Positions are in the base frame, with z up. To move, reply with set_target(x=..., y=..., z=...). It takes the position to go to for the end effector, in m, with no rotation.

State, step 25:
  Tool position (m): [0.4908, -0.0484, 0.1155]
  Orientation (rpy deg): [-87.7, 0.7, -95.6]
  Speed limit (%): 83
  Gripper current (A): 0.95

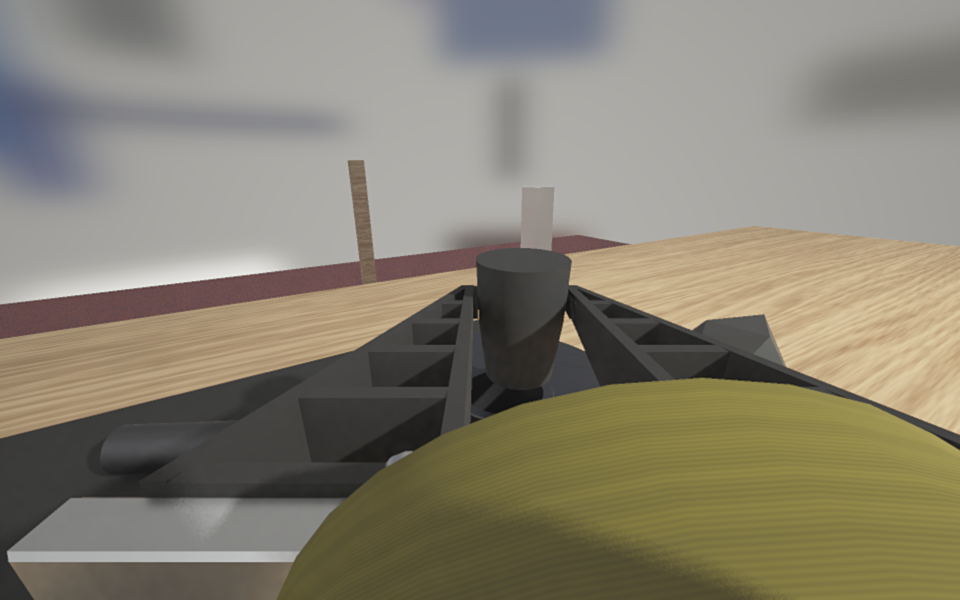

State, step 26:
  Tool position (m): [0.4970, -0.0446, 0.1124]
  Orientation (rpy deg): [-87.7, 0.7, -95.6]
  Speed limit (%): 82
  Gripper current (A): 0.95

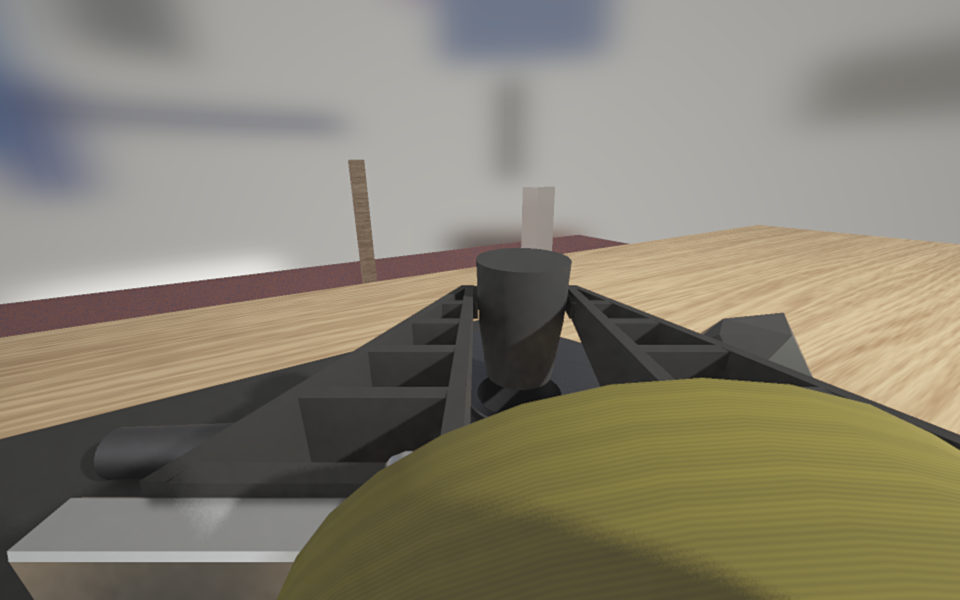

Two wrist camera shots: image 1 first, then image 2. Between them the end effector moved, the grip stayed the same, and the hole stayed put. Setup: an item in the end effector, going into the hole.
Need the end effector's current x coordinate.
0.4970 m
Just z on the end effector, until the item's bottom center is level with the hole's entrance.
set_target(x=0.4970, y=-0.0446, z=0.1076)
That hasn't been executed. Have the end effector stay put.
set_target(x=0.4970, y=-0.0446, z=0.1124)
